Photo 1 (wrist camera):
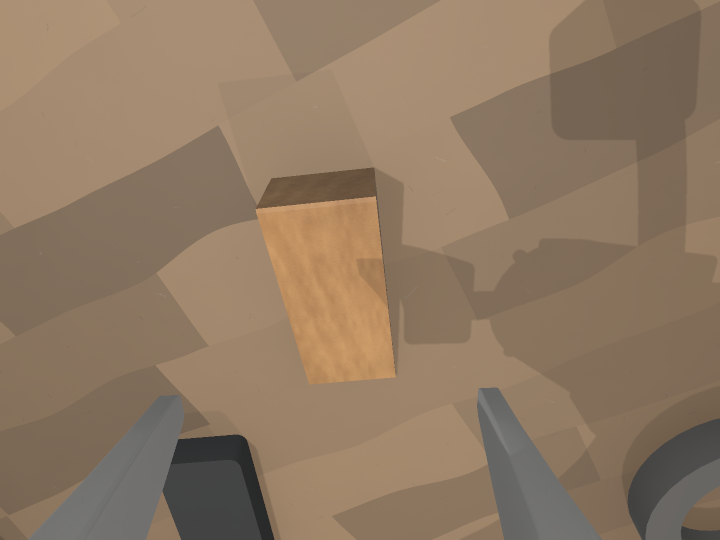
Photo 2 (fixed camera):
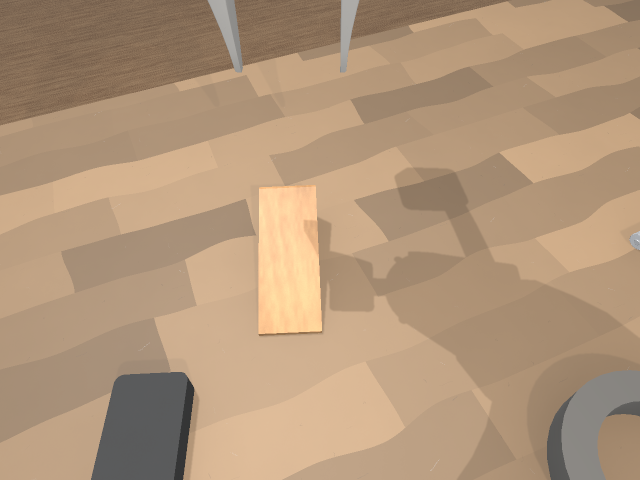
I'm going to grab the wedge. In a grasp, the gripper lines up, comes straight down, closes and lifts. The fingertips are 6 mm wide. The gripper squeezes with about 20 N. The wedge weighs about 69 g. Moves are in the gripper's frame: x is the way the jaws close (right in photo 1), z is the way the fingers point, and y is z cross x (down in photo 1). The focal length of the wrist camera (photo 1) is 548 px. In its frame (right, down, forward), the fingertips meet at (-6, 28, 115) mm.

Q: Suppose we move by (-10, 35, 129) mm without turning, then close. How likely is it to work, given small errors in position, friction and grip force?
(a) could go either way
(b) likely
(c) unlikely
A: b
